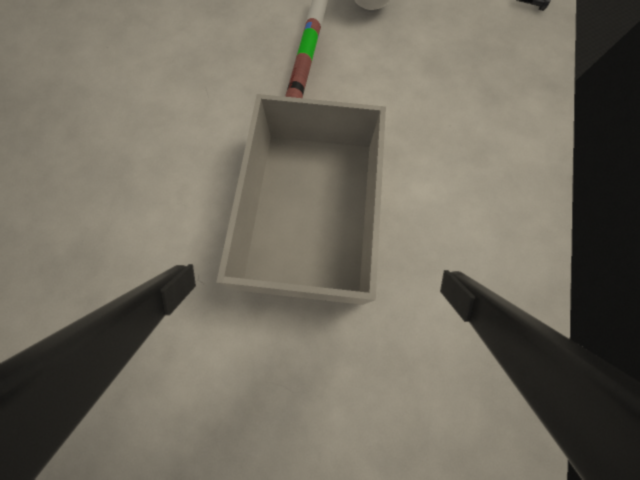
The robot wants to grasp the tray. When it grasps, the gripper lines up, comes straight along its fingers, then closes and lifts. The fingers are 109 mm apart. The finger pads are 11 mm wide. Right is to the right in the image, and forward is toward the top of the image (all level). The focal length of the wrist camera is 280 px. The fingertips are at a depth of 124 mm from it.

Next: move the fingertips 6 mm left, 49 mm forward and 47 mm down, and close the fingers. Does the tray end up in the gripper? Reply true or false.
false

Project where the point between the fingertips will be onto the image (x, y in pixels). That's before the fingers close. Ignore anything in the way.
[309, 213]

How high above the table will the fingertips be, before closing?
54 mm

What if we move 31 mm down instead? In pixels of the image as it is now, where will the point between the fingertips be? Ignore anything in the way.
[318, 286]

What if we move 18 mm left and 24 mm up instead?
[269, 267]

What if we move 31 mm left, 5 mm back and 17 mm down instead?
[256, 293]

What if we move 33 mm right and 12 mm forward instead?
[391, 252]

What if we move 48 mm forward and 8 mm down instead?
[318, 187]

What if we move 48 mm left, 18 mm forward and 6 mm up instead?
[209, 234]

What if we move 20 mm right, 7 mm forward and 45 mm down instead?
[352, 277]

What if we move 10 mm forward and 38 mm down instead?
[318, 271]
